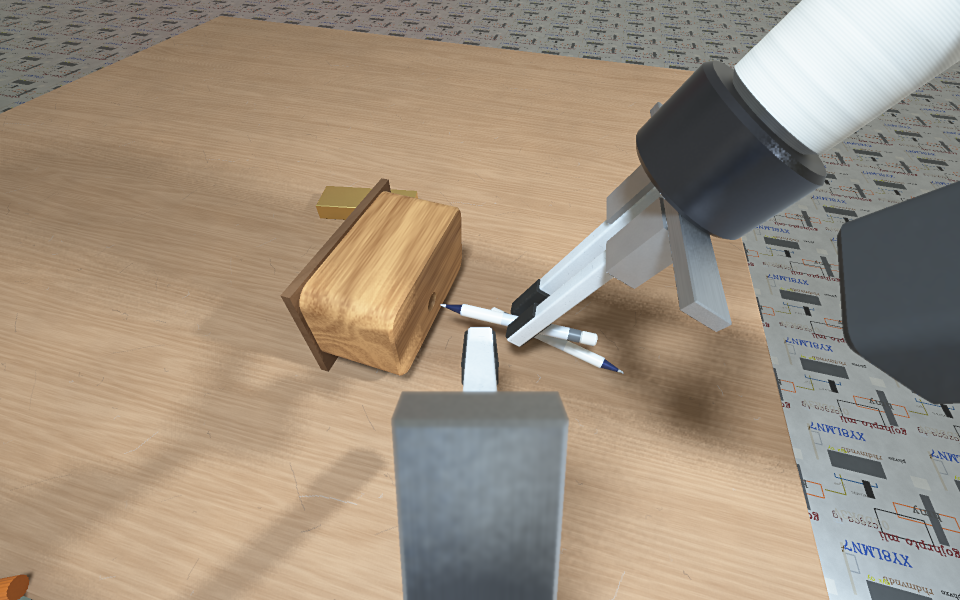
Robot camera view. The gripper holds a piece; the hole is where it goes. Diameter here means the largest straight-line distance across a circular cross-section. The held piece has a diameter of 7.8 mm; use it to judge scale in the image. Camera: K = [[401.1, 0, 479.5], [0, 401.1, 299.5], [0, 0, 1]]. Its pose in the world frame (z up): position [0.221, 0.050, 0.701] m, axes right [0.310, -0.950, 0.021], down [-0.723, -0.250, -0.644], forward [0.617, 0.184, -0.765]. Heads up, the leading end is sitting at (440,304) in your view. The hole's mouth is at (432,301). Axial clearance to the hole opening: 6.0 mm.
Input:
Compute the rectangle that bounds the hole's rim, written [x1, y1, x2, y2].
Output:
[428, 292, 435, 311]

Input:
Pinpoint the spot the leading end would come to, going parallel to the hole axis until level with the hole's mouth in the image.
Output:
(432,302)

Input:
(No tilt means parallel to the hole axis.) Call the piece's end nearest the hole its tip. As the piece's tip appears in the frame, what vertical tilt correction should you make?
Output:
Tip tilted up

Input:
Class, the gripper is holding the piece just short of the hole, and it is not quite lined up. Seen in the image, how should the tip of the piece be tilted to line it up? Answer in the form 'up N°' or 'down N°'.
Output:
up 2°

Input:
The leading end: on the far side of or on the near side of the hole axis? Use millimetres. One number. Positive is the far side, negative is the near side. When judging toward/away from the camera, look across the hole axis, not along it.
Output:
1

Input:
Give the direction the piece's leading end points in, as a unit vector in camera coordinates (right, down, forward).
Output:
[-0.96, -0.22, 0.16]

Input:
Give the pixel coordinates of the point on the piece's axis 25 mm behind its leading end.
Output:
(478,313)

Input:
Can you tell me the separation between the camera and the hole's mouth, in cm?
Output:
26.0 cm

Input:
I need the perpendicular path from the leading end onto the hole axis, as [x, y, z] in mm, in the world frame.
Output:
[0.0, 0.0, 0.7]

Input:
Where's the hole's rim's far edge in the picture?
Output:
(434,302)

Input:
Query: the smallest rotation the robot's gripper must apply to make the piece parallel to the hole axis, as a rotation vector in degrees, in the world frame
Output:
[0, 0, -3]

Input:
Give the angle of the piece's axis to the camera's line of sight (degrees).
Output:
76
